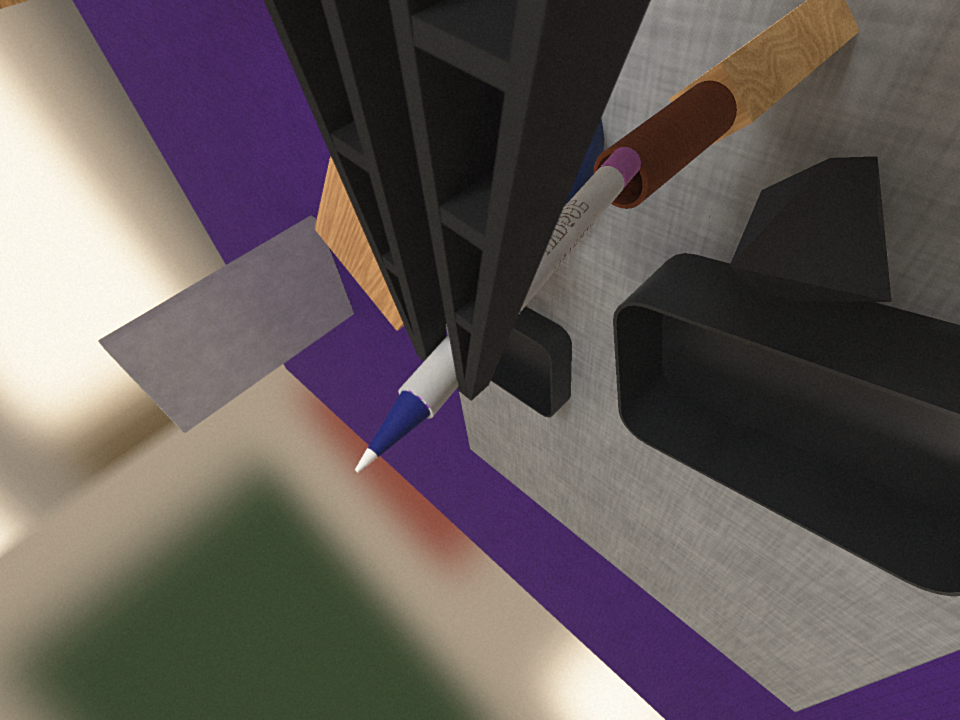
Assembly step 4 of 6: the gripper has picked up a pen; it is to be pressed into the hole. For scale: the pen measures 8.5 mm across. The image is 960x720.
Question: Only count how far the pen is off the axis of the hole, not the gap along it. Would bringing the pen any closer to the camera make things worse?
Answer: Yes
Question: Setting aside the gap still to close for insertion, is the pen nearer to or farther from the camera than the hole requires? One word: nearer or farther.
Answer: nearer
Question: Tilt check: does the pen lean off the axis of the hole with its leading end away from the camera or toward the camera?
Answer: away
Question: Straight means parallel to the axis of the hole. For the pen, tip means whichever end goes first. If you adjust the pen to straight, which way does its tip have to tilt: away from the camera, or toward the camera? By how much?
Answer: Toward the camera, 4 degrees
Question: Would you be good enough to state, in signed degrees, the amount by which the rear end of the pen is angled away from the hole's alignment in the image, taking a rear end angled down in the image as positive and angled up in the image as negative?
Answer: +8°
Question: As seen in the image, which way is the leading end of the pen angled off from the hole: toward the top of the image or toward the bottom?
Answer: top
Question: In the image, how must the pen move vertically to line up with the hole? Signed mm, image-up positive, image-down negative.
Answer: -3.1 mm
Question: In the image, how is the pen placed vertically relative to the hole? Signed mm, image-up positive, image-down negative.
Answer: +3.1 mm
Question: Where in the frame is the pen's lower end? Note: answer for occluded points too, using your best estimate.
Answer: (627, 159)
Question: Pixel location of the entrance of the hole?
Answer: (619, 180)
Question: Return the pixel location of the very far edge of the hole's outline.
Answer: (602, 192)
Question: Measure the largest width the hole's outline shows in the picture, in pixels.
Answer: 54 px
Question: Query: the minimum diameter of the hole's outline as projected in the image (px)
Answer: 42 px
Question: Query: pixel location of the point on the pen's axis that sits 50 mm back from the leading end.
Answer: (533, 268)
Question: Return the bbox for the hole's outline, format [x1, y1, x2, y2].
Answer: [596, 154, 642, 204]
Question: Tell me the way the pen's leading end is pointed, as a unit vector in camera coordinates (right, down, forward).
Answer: [0.57, -0.68, 0.46]
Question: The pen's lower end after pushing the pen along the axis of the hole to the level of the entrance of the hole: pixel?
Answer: (632, 155)
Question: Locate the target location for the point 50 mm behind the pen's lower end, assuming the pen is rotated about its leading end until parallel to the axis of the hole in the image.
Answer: (506, 251)
